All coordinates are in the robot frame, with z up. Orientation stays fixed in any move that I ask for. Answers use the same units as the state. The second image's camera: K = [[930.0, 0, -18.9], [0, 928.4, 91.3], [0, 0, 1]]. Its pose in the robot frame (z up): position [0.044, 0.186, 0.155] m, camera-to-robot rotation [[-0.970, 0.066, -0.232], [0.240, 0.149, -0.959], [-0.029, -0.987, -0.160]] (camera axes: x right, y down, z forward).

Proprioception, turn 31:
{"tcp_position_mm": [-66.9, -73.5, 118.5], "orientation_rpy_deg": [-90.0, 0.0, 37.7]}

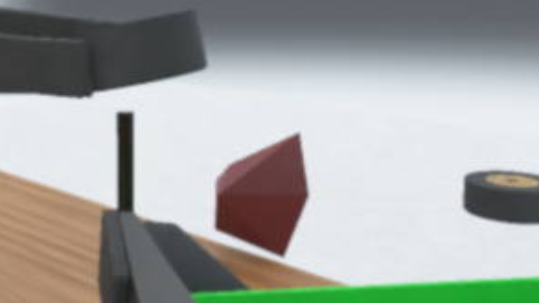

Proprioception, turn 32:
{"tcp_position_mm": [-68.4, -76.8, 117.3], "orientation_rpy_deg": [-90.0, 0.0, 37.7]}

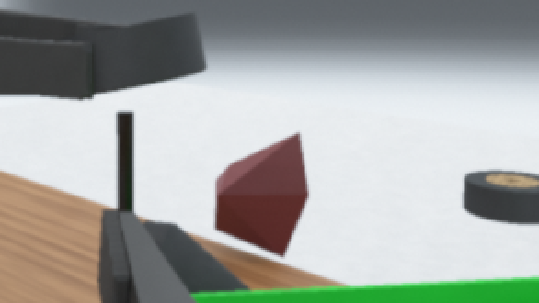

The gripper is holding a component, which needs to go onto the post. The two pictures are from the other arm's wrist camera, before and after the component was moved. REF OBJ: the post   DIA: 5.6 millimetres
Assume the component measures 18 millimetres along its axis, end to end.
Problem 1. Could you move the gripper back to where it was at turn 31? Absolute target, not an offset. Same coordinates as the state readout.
[-66.9, -73.5, 118.5]
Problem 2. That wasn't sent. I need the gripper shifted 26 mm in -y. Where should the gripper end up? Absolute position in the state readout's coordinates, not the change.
[-68.4, -102.8, 117.3]
